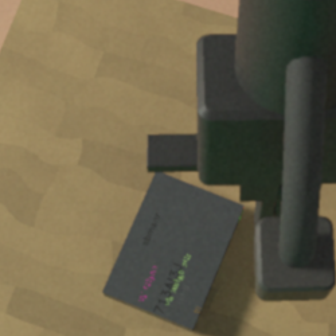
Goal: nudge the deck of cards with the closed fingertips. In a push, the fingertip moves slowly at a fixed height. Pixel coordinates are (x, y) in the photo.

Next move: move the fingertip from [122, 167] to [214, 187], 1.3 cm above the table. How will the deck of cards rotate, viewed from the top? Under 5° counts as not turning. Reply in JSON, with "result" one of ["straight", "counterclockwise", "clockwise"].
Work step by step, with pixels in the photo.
In the photo, it goes mostly right.
The center of mass is at [174, 250].
The push's line passes above the center of mass.
Pushing right, above the center of mass, turns it clockwise.
Answer: {"result": "clockwise"}
